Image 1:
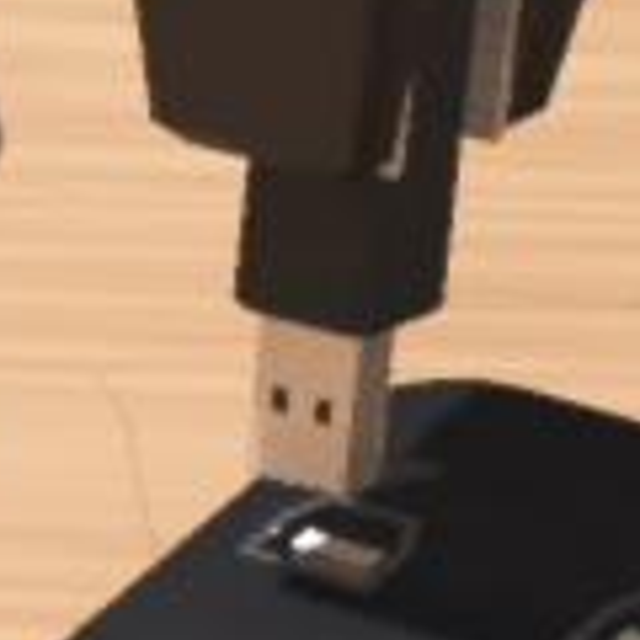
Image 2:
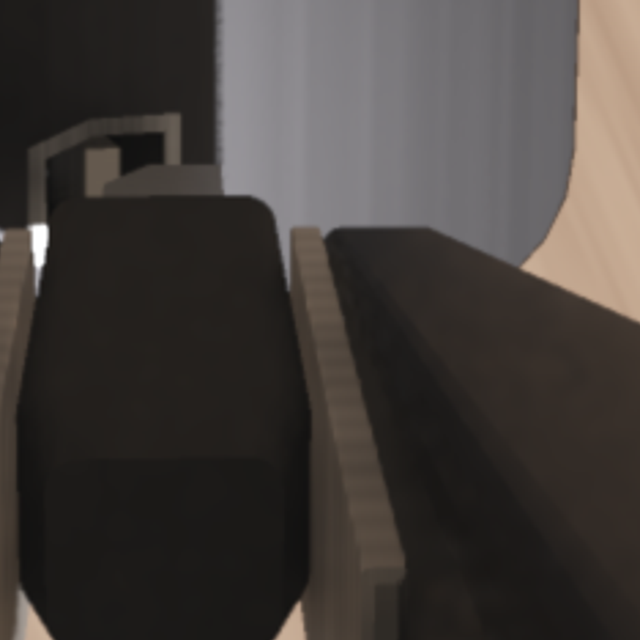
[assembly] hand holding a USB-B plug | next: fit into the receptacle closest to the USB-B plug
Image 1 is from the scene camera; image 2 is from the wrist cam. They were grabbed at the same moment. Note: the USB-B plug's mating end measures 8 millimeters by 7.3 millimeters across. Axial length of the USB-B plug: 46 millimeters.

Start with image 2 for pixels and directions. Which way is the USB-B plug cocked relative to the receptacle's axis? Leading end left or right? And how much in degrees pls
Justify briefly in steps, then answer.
Leading end at (162, 225)
30 mm back along its center line: (163, 409)
If it were straight, that would be at (322, 390)
The difference has a component of 153.4 px left
At about 19.7 px/mm, that's 153.4 / 19.7 = 7.8 mm
Its back end leans asin(7.8 / 30) = 15° that way, so its leading end points right
Final answer: right, 15°
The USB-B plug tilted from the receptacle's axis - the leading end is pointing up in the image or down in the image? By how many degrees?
up, 1°
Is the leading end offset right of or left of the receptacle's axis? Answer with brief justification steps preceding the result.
Leading end at (162, 225), receptacle at (105, 200)
Gap along the axis ≈ 6.3 mm
Pushed straight in, it lands at (137, 199)
Its miss has a component of 31.9 px right
Scale that way ≈ 14.91 px/mm
Offset = 31.9 / 14.91 = 2.1 mm
Final answer: right
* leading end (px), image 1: (319, 474)
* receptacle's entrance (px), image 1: (338, 539)
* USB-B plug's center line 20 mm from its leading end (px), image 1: (350, 196)
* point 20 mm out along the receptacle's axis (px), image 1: (334, 287)
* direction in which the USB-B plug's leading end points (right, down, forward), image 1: [-0.11, 0.99, 0.10]
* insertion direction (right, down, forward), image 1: [0.02, 0.94, 0.33]
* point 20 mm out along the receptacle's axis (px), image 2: (189, 292)
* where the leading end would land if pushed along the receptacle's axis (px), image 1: (321, 552)
